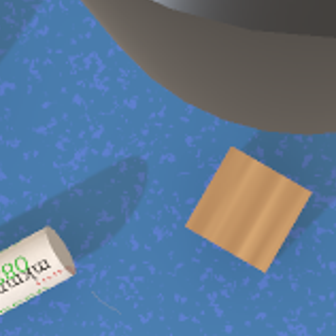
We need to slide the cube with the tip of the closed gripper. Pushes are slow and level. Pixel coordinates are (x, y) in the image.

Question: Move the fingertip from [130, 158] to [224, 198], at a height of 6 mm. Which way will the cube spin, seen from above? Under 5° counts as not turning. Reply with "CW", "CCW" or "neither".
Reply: neither
